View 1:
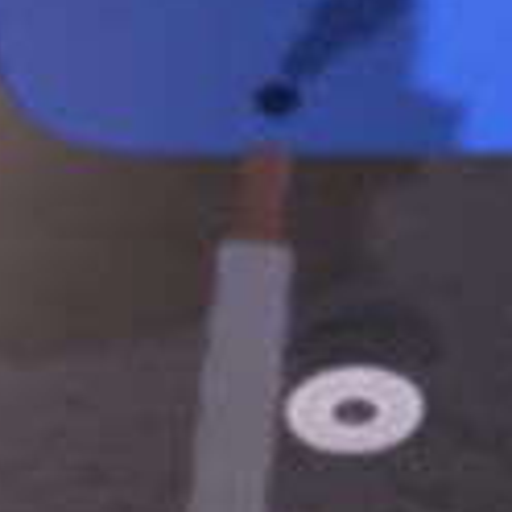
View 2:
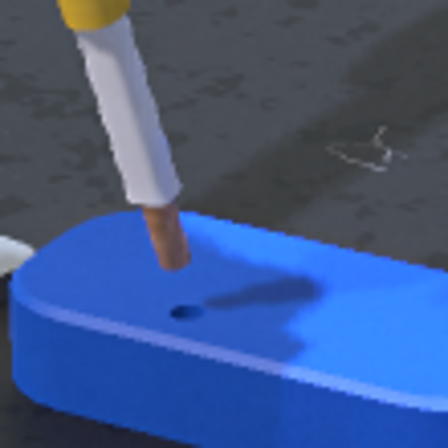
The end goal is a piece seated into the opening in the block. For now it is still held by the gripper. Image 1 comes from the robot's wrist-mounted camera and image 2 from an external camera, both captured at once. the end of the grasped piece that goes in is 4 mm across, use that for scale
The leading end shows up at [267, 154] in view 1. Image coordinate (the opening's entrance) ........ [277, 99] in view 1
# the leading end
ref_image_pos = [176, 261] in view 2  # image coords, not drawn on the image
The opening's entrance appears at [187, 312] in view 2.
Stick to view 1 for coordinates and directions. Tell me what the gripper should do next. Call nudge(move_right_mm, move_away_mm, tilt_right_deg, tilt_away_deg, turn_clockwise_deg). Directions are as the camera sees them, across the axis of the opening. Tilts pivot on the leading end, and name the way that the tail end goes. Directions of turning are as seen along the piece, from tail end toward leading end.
nudge(1.1, -0.6, 7, -16, 0)
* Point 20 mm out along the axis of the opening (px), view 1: [284, 259]
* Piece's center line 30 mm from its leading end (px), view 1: [230, 477]
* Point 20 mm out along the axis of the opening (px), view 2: [184, 158]
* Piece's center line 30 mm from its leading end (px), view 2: [111, 55]
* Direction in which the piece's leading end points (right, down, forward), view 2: [0.26, 0.88, 0.40]
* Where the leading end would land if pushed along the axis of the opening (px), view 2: [176, 312]
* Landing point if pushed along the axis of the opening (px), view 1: [265, 105]
